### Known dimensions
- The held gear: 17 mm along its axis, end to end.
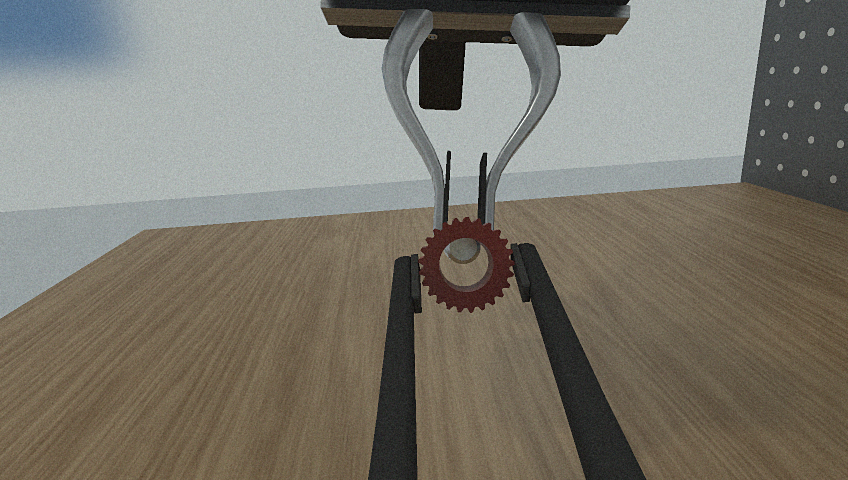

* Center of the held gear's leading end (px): (463, 261)
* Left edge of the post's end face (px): (449, 246)
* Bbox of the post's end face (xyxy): [449, 233, 476, 260]
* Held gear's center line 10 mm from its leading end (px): (465, 263)
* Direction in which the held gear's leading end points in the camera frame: [0.04, -0.01, 1.00]
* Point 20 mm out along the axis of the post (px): (465, 248)
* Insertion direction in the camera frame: [0.04, -0.01, 1.00]

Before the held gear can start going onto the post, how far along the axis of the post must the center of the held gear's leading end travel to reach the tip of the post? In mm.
Can't tell exactly from nearly end-on: probably 6 to 25 mm. A look from the side would settle it.
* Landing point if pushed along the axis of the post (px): (461, 259)

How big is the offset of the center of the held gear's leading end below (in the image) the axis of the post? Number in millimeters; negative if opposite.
5

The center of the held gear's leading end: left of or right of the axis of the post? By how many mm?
1 mm left
